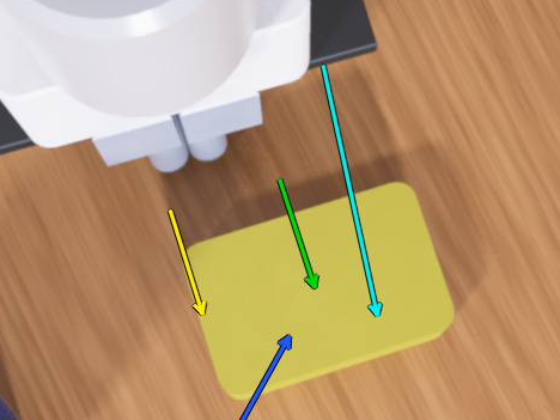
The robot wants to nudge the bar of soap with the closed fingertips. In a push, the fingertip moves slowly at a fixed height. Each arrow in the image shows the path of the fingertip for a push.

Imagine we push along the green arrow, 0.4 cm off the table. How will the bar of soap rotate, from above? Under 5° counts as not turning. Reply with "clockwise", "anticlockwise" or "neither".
neither

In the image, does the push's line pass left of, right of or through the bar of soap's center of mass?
Through it

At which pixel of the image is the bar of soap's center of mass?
(317, 292)

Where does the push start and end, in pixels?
From (279, 180) to (314, 286)
